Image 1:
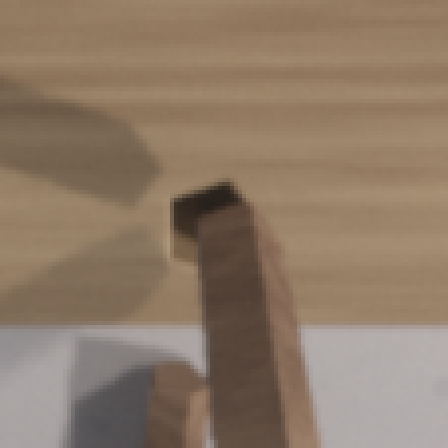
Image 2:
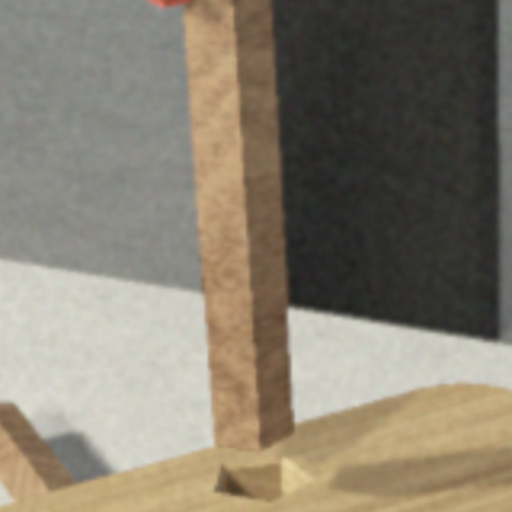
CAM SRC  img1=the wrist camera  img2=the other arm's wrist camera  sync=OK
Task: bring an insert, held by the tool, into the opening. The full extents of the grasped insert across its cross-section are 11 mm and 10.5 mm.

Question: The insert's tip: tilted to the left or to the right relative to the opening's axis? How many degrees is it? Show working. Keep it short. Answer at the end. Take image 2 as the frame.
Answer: Tip at [252, 435]
50 mm back along its center line: [229, 82]
If it were straight, that would be at [235, 80]
The difference has a component of 5.3 px to the left
At about 7.87 px/mm, that's 5.3 / 7.87 = 0.7 mm
Its back end leans asin(0.7 / 50) = 1° that way, so its tip points to the right
Answer: right, 1°
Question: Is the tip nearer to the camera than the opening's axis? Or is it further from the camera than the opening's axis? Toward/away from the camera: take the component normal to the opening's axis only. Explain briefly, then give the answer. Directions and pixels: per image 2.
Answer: Image 2: tip at [252, 435], opening at [260, 478]
Image 1: tip at [236, 243], opening at [211, 230]
Let g be the gap along the axis, d the offset away from image 2's camera, and s the offset to the right in image 2
s ≈ -0.9 mm
In image 2 it looks 5.8 mm out along the axis: 0.89 g + 0.45 d = 5.8
In image 1 it looks 3.0 mm across the axis (right is positive): -0.53 d - 0.85 s = 3.0
Solving: g = 8.6 mm, d = -4.2 mm
Answer: nearer
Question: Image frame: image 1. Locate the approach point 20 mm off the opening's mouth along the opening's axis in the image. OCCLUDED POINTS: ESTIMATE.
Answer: [218, 327]
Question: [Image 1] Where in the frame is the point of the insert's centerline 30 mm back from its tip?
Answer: [257, 411]
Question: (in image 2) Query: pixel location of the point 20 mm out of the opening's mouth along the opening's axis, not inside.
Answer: [254, 345]
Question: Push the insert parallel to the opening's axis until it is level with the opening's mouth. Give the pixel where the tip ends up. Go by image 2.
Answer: [254, 492]
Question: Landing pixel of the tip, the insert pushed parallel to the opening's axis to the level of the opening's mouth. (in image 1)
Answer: [232, 205]
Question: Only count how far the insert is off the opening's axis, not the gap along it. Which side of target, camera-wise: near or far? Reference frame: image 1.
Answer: Near.
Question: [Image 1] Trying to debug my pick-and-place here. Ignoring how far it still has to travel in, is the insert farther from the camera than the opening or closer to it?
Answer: Closer
